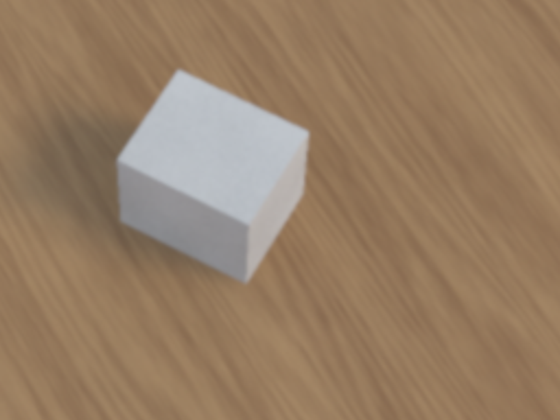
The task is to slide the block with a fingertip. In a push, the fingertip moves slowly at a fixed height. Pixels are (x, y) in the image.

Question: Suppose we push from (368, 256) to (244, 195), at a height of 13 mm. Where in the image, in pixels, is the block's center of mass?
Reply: (212, 177)

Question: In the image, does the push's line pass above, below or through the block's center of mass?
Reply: Through it

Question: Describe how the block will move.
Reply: It slides along with almost no turn.
